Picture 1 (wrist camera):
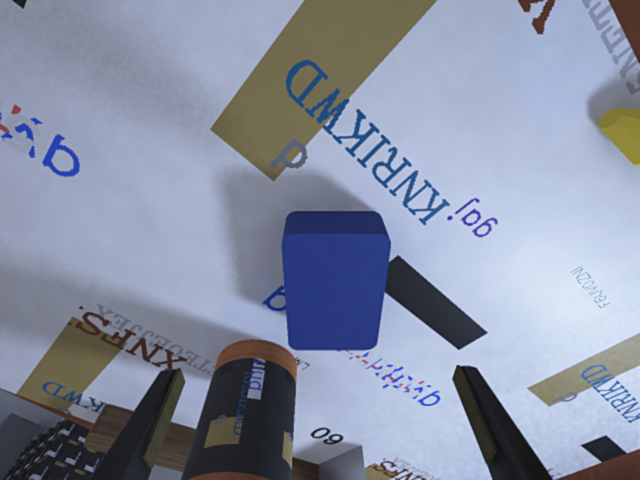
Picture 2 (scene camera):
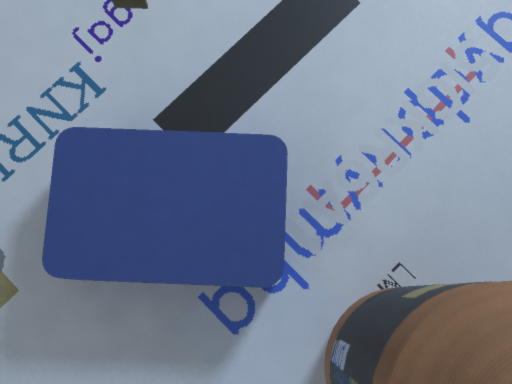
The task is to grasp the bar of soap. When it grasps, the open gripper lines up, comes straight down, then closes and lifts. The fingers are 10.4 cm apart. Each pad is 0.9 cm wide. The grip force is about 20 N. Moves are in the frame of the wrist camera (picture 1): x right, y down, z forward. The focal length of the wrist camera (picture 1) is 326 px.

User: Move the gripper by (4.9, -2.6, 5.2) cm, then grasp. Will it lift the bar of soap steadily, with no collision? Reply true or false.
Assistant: false

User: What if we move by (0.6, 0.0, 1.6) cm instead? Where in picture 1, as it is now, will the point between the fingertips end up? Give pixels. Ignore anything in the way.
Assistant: (333, 357)

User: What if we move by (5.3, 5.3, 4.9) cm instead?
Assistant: (419, 434)
